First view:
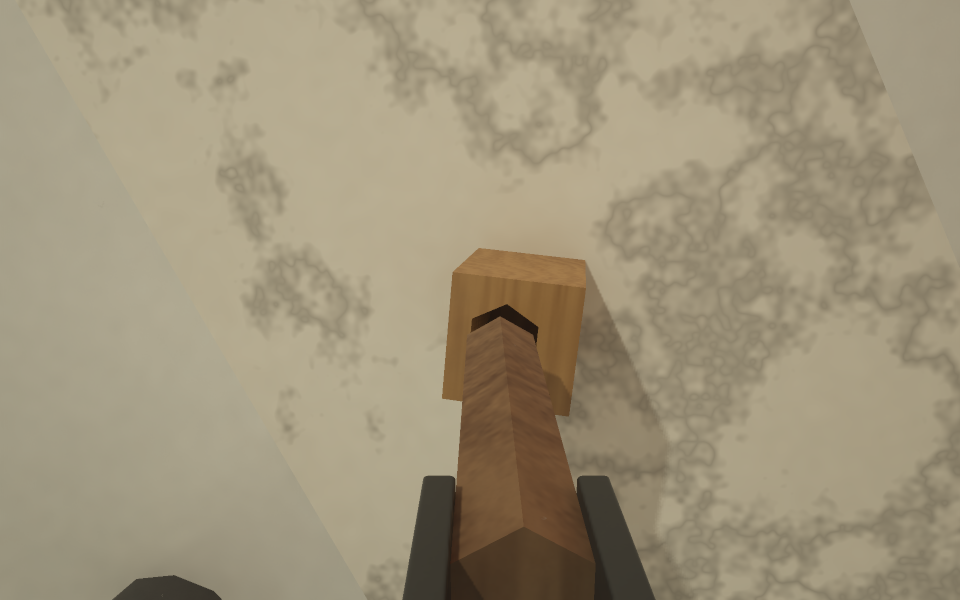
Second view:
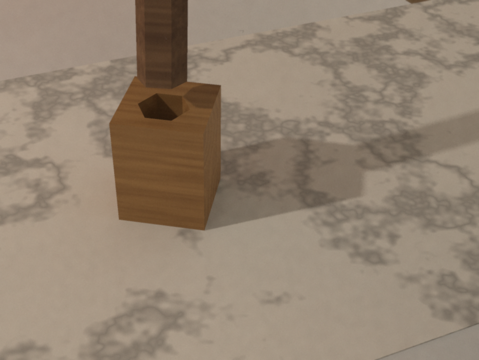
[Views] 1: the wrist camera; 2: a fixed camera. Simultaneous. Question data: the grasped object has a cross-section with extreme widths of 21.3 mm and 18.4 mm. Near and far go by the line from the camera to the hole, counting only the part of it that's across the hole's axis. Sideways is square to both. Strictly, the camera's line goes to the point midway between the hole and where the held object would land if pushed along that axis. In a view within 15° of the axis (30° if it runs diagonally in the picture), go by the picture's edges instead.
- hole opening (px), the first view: (503, 341)
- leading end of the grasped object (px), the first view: (499, 353)
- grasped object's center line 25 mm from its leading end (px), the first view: (502, 383)
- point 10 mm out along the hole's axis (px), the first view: (499, 350)
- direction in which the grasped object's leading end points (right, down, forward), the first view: [0.00, -0.24, 0.97]
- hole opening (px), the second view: (163, 106)
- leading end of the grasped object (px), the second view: (162, 79)
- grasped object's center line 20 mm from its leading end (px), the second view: (161, 34)
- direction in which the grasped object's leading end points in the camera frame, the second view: [-0.04, 0.86, 0.50]
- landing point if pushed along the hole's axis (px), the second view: (163, 105)
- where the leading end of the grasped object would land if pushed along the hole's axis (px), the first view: (504, 340)
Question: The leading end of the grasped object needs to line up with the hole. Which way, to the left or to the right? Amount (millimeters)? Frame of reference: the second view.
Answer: 0 mm
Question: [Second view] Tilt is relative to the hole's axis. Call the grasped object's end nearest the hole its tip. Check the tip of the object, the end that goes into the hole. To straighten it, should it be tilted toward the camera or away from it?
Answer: Away from it
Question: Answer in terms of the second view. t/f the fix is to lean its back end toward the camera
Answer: true
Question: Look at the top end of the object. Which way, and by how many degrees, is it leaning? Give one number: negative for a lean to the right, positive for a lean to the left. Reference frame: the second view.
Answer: -2°
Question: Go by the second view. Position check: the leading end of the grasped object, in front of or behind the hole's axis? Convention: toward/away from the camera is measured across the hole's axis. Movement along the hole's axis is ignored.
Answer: behind
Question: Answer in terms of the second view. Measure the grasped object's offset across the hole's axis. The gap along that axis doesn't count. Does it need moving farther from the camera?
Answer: No.
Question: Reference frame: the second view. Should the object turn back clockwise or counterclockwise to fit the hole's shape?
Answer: clockwise
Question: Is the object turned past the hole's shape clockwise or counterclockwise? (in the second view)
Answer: counterclockwise
